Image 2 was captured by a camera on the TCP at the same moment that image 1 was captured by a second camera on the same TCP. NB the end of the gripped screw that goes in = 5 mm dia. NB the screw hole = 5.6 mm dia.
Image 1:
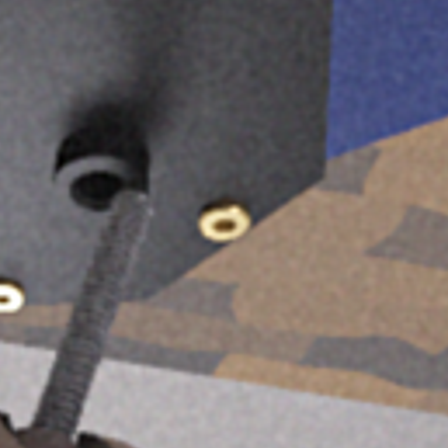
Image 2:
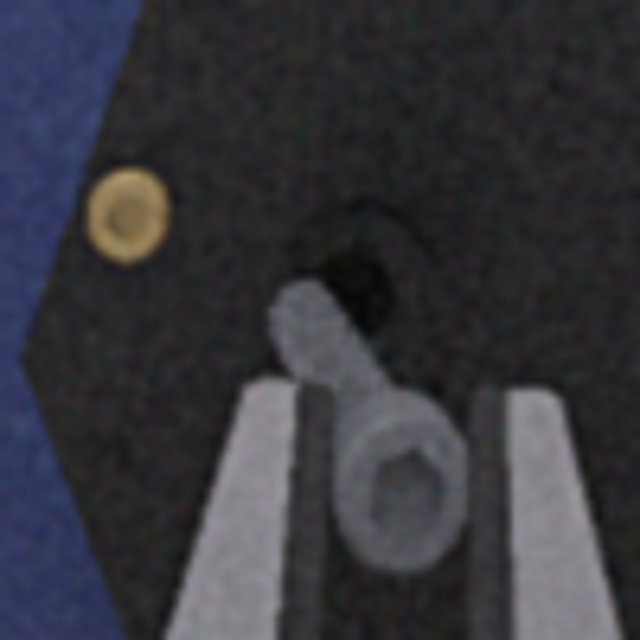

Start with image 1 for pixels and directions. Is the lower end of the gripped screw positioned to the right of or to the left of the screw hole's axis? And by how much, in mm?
4.1 mm right

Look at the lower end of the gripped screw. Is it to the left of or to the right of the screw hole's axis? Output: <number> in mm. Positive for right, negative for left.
4.1

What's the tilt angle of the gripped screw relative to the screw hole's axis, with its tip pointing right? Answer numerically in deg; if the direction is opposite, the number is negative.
12

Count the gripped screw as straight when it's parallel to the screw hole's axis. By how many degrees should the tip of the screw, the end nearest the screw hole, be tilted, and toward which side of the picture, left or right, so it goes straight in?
12° to the left
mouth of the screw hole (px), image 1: (99, 191)
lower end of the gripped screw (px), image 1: (133, 204)
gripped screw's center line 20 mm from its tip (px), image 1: (86, 335)
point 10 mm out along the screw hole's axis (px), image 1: (93, 255)
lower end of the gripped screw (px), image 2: (302, 320)
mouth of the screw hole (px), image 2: (358, 300)
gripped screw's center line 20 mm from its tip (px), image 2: (348, 396)
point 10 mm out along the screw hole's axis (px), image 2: (354, 343)
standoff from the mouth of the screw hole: 1.6 mm
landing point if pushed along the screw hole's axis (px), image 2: (304, 313)
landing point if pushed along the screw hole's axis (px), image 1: (133, 194)

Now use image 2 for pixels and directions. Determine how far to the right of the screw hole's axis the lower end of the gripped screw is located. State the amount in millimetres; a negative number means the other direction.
-4.0
